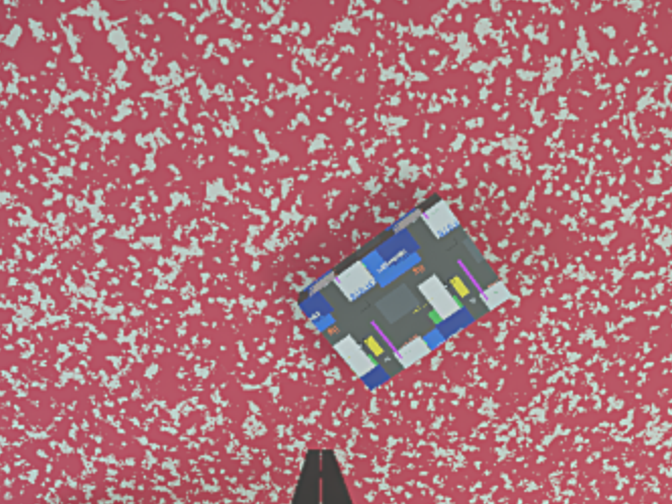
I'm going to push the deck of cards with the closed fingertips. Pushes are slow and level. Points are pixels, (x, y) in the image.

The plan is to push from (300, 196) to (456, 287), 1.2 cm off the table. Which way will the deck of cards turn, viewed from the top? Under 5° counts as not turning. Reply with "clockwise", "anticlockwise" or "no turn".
clockwise
